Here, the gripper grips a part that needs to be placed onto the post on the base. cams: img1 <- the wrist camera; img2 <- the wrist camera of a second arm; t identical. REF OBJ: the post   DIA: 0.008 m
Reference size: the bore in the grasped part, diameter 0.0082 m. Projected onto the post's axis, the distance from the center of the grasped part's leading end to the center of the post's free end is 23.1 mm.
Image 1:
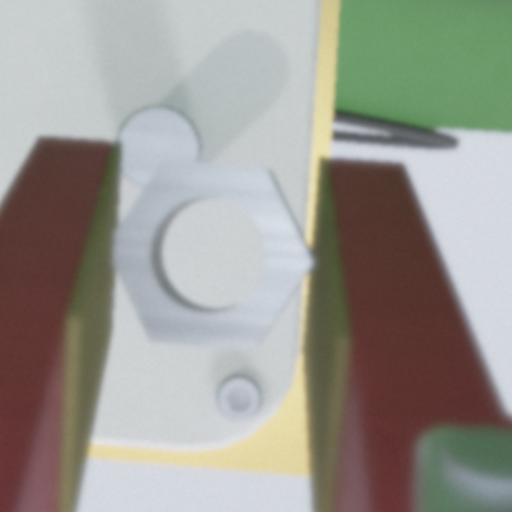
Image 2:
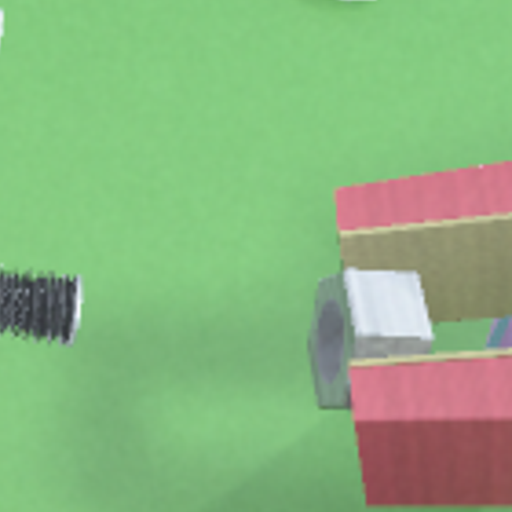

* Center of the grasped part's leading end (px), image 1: (216, 252)
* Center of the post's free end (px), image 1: (157, 148)
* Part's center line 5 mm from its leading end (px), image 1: (210, 254)
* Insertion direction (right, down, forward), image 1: [0.05, 0.12, 0.99]
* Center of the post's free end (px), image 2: (77, 311)
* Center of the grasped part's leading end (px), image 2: (329, 340)
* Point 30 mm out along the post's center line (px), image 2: (369, 350)
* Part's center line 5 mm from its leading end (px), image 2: (382, 343)
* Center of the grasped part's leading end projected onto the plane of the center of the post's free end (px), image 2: (87, 308)
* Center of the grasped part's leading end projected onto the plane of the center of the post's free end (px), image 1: (216, 249)

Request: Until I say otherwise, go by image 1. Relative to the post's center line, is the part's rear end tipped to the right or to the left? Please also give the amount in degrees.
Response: Left, 5°

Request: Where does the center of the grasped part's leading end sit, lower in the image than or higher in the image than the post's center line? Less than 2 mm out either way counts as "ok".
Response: Lower

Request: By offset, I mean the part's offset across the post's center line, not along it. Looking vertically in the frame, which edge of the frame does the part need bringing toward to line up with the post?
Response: The top edge

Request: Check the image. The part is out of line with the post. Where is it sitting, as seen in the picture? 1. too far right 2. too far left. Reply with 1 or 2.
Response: 1

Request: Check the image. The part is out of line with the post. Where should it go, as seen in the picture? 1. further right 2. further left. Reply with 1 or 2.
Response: 2
